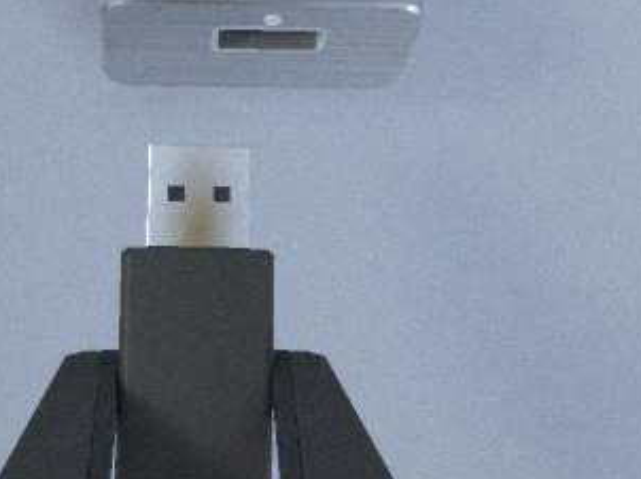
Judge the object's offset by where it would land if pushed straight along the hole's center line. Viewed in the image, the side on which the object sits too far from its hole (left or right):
Left
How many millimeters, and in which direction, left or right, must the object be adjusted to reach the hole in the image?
8 mm, right
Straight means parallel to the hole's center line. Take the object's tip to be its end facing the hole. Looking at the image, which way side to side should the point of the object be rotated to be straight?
Left
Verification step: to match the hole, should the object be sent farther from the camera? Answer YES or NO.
NO
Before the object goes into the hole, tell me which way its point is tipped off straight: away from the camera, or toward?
Toward
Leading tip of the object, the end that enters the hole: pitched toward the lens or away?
Toward the lens
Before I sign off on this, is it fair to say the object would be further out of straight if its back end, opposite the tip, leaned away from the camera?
Yes
